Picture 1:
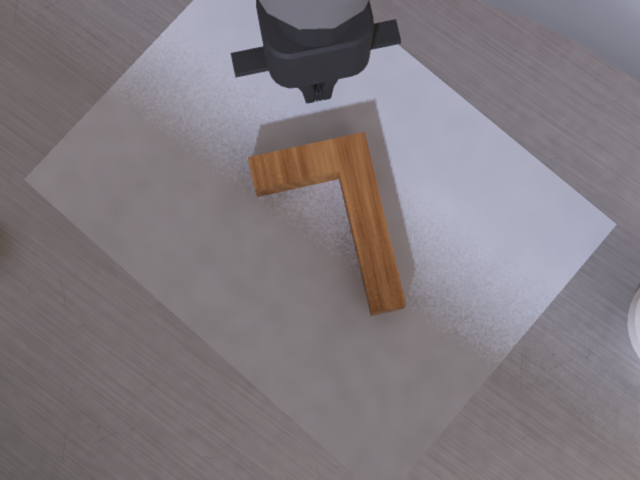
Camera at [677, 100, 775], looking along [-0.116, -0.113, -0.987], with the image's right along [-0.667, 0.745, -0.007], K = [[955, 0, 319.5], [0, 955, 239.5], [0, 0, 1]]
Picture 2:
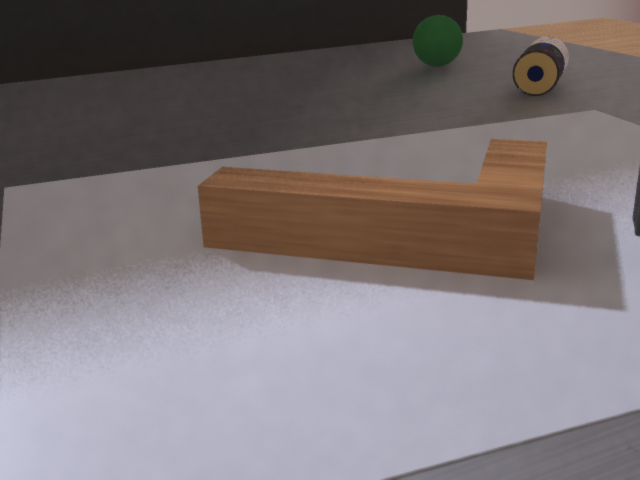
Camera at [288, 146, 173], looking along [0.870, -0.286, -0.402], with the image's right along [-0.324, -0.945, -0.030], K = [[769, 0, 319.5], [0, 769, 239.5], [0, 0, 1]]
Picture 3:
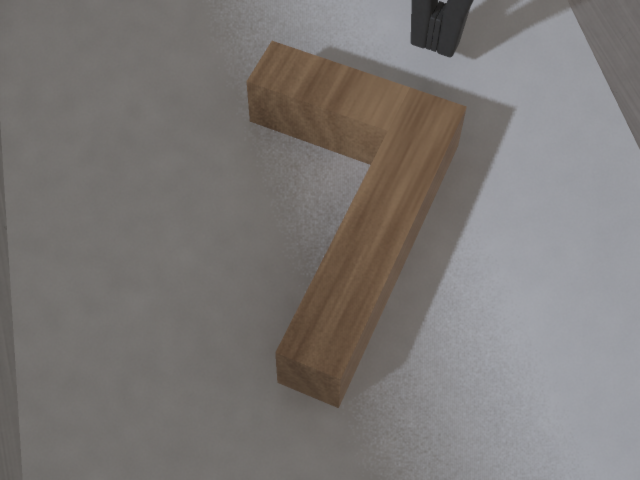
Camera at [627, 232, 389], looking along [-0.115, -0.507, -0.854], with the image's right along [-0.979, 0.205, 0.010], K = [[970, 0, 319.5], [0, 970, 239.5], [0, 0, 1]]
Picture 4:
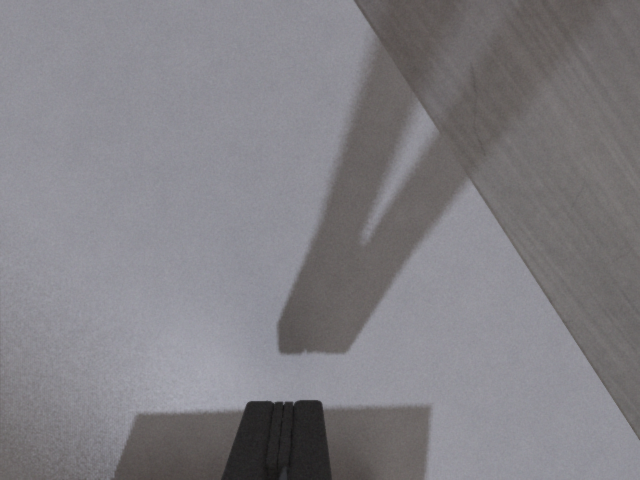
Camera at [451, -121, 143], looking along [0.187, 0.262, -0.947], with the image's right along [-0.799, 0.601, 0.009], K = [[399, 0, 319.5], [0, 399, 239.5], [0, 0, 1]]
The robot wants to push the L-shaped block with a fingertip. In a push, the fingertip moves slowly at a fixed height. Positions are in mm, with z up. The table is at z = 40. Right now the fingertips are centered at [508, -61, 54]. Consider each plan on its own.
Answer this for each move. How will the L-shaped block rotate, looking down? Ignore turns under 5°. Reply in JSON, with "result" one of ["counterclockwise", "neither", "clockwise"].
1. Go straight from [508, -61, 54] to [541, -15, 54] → {"result": "neither"}
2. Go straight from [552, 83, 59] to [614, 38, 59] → {"result": "clockwise"}
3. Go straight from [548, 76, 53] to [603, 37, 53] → {"result": "clockwise"}
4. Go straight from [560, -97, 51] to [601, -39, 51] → {"result": "counterclockwise"}
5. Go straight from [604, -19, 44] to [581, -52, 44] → {"result": "clockwise"}
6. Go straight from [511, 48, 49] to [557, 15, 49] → {"result": "neither"}
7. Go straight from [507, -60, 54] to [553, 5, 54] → {"result": "neither"}
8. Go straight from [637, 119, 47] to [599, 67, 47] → {"result": "neither"}
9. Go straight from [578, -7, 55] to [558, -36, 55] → {"result": "clockwise"}
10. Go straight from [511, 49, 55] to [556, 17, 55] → {"result": "neither"}
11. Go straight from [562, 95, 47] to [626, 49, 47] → {"result": "clockwise"}
